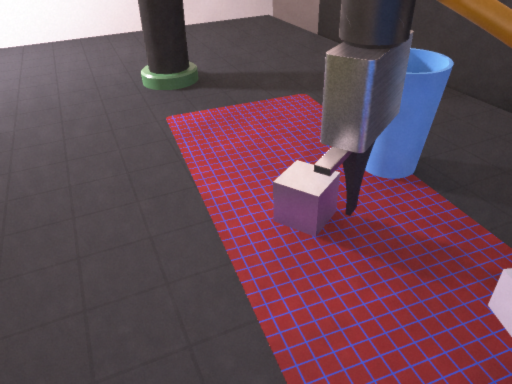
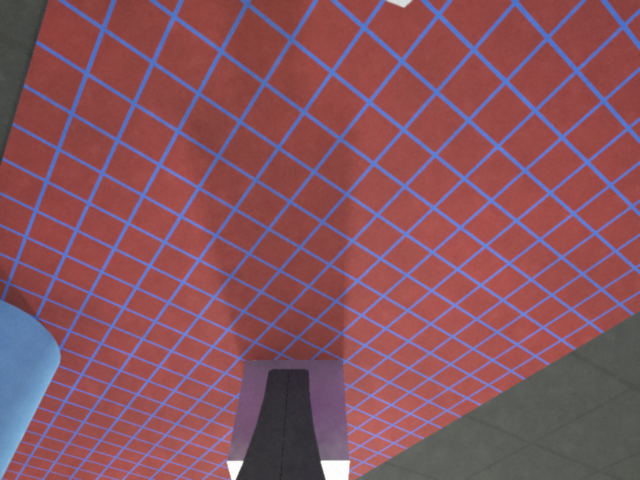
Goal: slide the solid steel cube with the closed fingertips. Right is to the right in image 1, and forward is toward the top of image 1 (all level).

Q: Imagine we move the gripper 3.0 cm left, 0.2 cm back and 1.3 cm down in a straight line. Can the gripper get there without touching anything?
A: No.
